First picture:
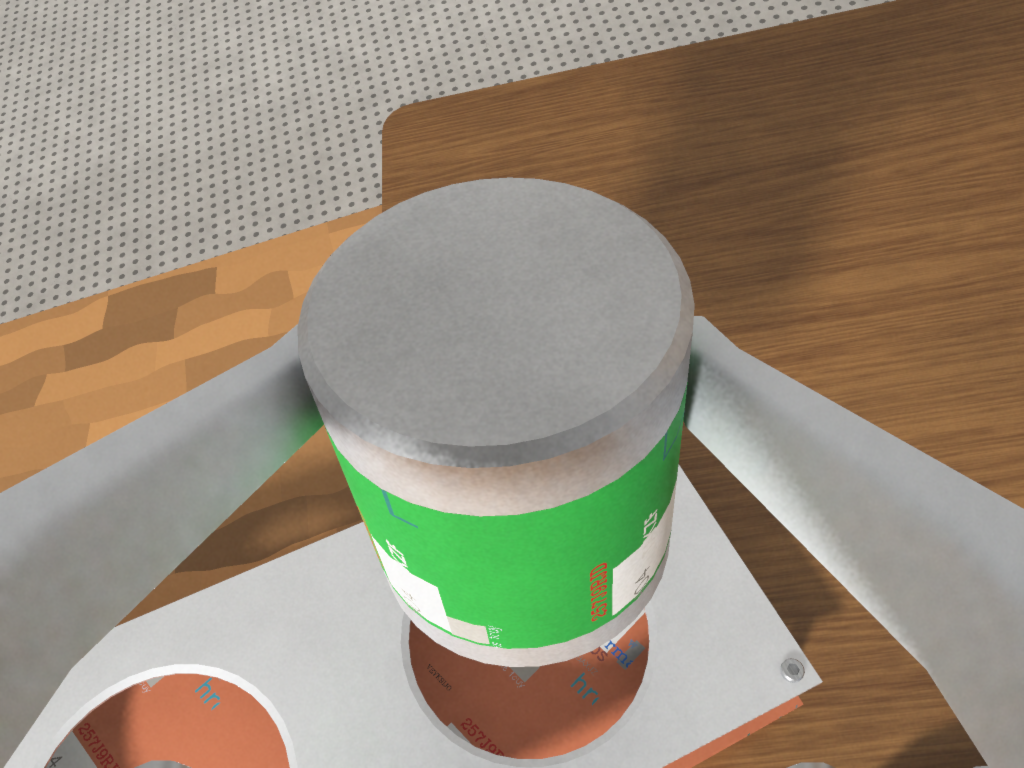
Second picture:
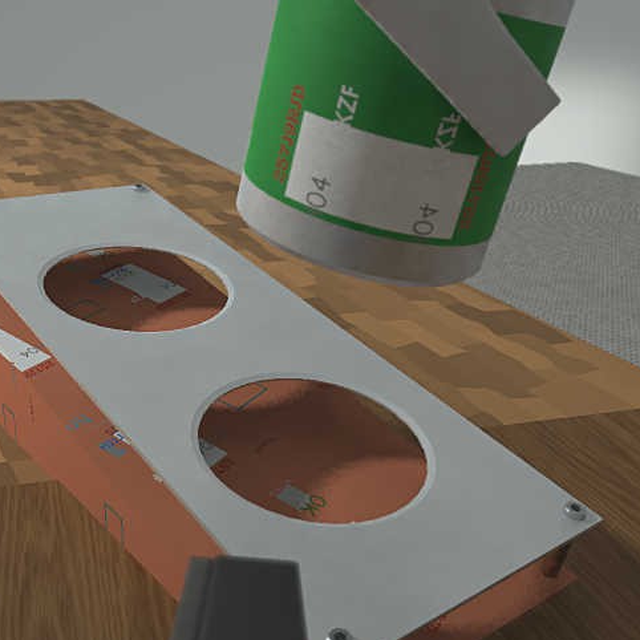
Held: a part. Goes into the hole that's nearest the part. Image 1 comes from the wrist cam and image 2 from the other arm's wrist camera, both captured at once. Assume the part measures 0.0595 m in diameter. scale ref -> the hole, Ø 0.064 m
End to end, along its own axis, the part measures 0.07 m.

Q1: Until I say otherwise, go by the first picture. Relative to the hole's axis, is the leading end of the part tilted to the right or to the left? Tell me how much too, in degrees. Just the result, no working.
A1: Right, 3°
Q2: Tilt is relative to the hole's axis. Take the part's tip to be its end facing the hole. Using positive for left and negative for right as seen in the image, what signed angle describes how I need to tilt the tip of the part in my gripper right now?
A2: 3°
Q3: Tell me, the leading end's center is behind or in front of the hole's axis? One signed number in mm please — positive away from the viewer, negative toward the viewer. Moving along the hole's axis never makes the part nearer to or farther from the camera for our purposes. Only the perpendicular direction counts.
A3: 0.2
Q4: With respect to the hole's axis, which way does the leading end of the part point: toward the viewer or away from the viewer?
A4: Toward
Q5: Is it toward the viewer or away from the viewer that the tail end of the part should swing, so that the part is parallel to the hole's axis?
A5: Toward
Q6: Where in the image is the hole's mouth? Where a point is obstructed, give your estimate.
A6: (528, 630)
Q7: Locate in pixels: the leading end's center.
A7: (525, 532)
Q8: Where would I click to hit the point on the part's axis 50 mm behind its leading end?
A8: (503, 379)
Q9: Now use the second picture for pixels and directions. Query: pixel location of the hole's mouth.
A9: (314, 440)
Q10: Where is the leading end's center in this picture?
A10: (357, 237)
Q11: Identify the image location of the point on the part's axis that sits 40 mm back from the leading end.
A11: (405, 66)
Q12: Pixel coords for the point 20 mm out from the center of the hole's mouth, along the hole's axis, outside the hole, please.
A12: (326, 379)
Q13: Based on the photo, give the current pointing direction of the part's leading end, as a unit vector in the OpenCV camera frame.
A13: [-0.23, 0.87, 0.43]
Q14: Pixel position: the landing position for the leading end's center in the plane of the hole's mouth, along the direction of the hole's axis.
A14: (314, 440)
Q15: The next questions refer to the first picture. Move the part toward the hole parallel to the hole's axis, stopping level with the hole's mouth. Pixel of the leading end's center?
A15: (528, 629)
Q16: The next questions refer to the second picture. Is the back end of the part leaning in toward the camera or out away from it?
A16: away
